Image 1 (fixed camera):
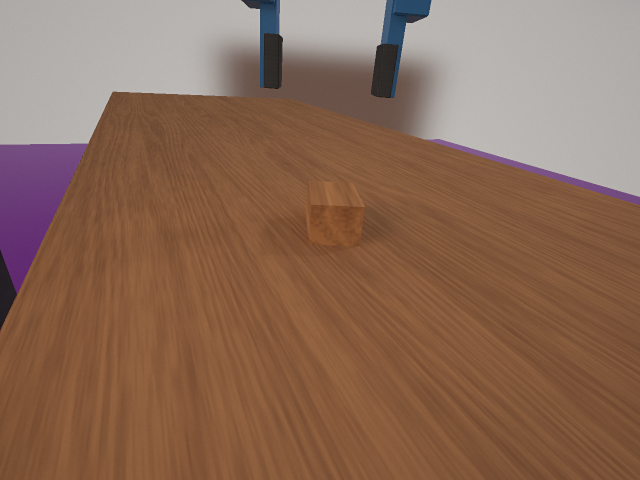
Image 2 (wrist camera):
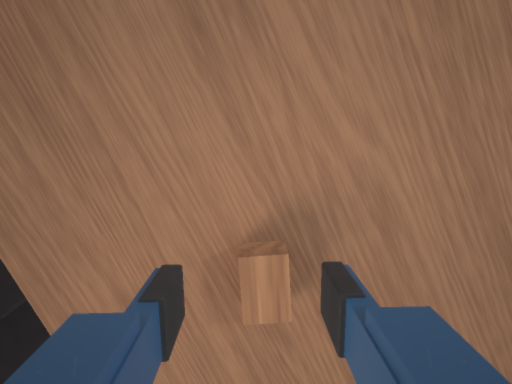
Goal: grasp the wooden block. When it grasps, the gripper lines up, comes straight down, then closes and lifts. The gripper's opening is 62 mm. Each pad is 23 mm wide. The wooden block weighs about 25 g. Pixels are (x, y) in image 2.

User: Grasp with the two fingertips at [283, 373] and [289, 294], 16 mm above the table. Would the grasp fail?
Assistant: Yes.
